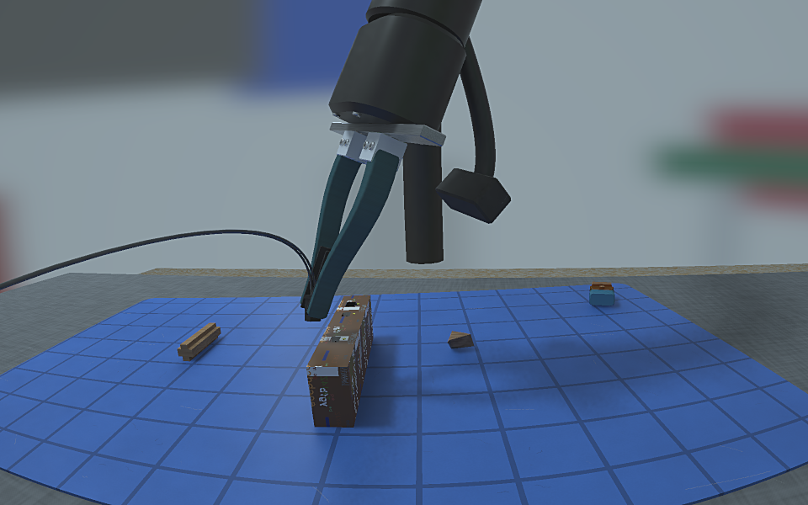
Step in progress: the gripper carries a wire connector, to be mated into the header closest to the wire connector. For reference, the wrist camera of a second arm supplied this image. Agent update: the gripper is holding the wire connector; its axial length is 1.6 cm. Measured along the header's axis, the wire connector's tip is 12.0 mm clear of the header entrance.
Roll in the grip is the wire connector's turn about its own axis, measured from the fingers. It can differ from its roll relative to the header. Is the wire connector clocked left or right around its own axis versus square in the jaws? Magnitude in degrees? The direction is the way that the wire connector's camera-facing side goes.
Hard to tell from this view: somewhere between 1° right and 34° right. A closer look or another angle would help.

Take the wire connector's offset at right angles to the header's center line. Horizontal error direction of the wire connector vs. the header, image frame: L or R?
L

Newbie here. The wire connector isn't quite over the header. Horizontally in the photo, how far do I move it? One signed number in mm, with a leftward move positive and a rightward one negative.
-12.7 mm

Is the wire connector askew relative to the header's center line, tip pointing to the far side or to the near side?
near side

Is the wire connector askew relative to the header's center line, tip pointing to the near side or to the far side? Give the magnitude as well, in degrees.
near side, 13°

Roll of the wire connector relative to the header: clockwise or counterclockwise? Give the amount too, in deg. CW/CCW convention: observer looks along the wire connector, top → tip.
Can't tell exactly from this view: probably between 46° clockwise and 13° clockwise. I'd look again from closer, or from another side.

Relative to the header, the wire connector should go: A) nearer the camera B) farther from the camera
A
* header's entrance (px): (334, 339)
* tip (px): (312, 321)
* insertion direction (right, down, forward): [0.04, 0.98, 0.17]
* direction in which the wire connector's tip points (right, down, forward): [-0.02, 1.00, -0.07]
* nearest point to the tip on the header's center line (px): (333, 321)
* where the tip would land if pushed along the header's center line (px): (314, 339)
